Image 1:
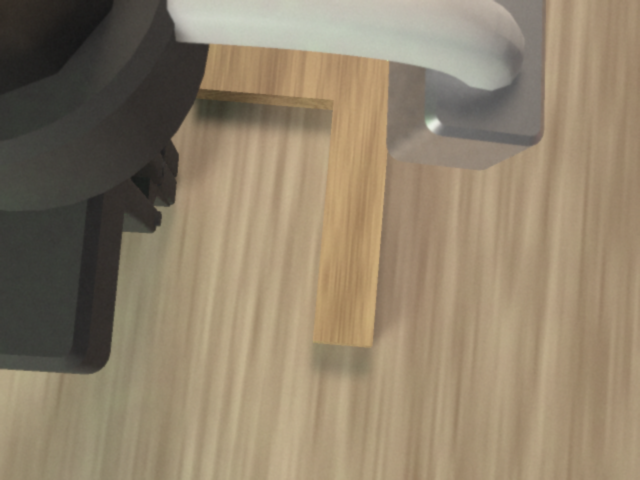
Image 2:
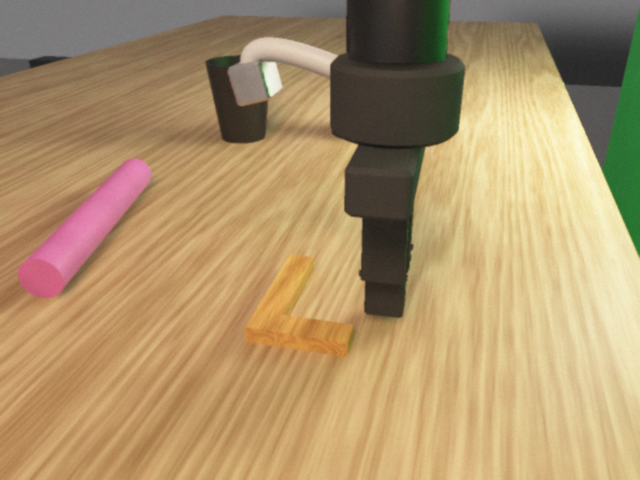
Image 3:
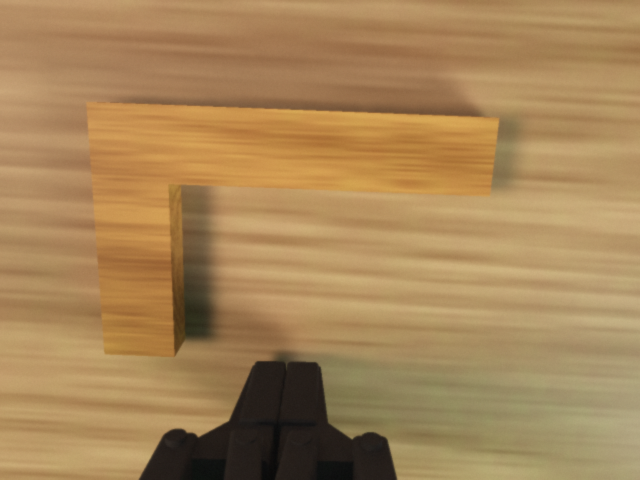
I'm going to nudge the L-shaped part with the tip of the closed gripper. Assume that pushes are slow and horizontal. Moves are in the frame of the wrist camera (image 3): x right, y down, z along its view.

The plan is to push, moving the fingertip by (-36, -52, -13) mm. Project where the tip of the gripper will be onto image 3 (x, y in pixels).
(146, 222)

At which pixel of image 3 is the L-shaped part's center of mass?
(242, 188)

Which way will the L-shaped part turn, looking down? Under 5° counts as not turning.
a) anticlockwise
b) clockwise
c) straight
b
